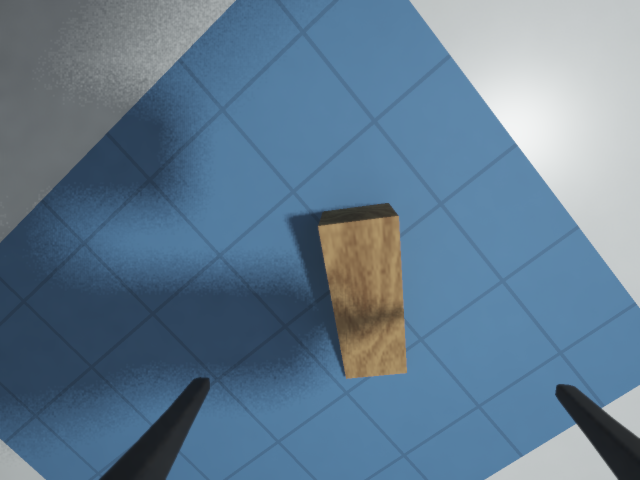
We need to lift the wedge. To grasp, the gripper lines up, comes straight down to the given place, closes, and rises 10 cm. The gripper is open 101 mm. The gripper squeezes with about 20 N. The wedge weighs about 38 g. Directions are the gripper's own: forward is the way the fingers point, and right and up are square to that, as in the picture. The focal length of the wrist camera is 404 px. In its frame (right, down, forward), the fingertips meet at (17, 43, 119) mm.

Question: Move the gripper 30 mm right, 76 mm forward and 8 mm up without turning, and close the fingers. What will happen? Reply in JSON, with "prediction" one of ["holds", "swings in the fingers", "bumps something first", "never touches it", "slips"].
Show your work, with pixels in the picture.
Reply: Open fingertips: (321, 276) and (539, 277)
Their height above the table: 18 mm
Way in: clear.
The fingers overlap it by 11 mm from their tips.
Width at the pads: 32 mm
Once gripped, the pads press on it head-on.
Weight: about 38 g
Center of mass: (364, 278), 3 mm horizontally from the middle of where it's gripped
The pads can hold that.
Answer: {"prediction": "holds"}
